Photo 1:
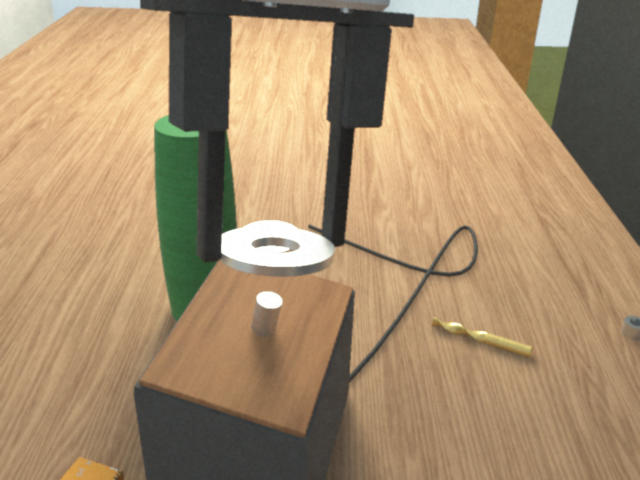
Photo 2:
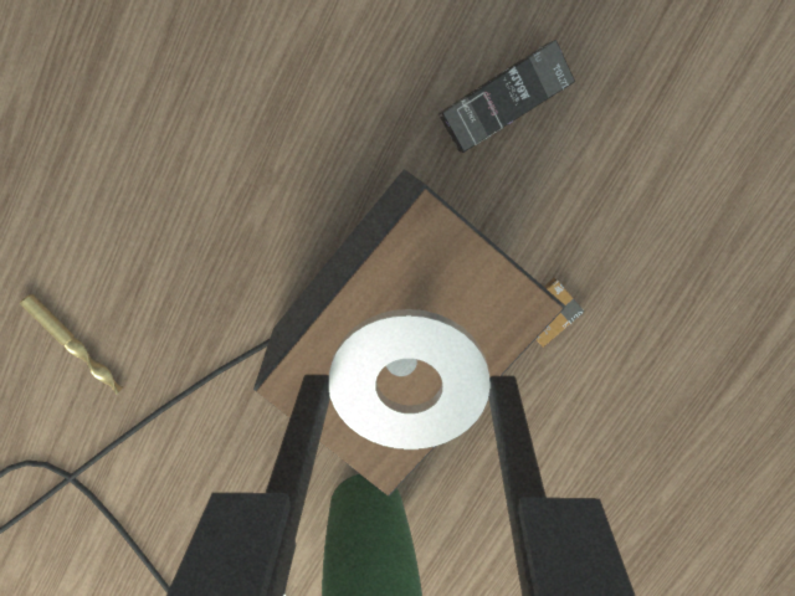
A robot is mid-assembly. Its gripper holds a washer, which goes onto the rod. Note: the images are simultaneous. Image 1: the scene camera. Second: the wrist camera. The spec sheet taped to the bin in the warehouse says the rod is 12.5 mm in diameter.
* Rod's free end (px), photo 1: (269, 299)
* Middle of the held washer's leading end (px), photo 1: (275, 255)
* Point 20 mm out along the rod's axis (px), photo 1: (276, 267)
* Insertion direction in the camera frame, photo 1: [-0.20, 0.82, 0.53]
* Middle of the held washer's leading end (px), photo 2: (409, 378)
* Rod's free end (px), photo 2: (401, 361)
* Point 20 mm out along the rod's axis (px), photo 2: (399, 377)
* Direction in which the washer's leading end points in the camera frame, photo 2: [0.04, -0.45, 0.89]
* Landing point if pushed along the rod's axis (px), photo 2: (410, 354)
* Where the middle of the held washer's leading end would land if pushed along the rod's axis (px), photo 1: (264, 304)
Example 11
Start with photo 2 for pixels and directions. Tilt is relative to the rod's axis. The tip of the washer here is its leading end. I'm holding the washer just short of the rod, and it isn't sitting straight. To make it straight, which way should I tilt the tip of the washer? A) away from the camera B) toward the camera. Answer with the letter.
A
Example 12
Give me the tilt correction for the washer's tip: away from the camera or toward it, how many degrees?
Away from the camera, 16°
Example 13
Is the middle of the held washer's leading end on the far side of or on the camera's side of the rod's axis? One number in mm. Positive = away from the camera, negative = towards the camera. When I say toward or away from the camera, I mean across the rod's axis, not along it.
-3.3
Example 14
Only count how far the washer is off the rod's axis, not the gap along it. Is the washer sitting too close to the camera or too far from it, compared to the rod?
Too close
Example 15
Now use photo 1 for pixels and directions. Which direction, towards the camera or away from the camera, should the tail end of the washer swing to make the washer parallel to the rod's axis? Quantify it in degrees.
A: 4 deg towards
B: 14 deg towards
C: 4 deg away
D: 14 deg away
B
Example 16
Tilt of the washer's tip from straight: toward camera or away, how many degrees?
Toward, 14°
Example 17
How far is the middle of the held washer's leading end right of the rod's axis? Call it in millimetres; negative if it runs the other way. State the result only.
-1.7
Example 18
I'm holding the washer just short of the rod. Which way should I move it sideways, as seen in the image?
Right.
